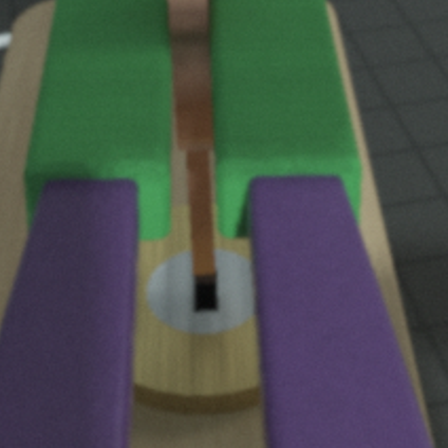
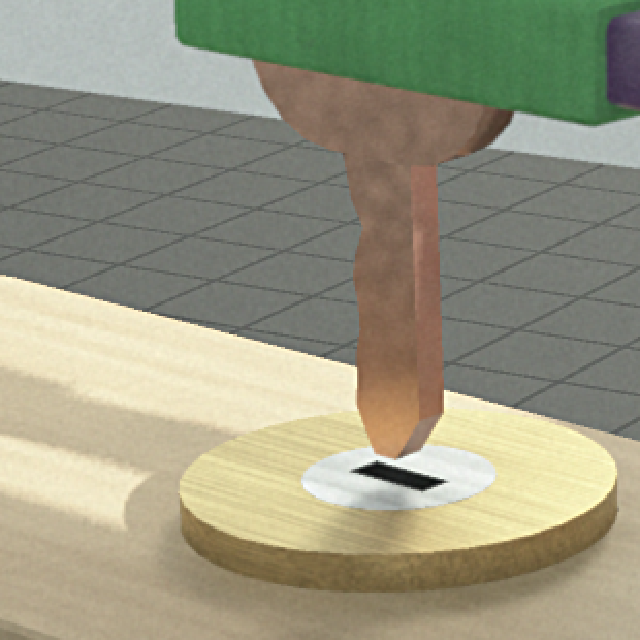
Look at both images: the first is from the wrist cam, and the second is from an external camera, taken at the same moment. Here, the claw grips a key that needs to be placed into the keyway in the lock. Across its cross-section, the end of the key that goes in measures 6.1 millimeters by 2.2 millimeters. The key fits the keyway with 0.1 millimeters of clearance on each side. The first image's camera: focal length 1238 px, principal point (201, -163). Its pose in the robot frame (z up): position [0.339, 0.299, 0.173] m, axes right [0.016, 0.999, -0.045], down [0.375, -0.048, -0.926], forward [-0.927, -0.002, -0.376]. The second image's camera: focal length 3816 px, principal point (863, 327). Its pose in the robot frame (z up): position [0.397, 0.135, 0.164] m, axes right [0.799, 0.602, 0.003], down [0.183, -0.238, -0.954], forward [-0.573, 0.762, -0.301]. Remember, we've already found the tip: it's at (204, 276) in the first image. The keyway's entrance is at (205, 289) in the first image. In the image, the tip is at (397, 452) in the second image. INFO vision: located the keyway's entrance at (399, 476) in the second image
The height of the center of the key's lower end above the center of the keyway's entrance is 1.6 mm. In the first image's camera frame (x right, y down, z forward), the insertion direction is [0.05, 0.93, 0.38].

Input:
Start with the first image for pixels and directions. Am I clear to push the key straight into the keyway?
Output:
Yes. It's lined up and straight, so slide it straight in.
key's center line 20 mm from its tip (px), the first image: (195, 110)
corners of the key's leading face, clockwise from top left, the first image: (193, 270), (215, 269), (216, 282), (193, 283)
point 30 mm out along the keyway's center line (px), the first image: (191, 34)
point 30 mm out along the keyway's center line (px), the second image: (382, 6)
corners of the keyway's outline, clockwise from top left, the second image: (348, 471), (376, 461), (450, 482), (422, 492)
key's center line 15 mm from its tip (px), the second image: (389, 220)
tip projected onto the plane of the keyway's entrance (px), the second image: (398, 476)
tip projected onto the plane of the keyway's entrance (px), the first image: (205, 289)
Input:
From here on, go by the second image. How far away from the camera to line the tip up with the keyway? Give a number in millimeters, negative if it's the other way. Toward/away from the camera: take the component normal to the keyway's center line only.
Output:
0.0
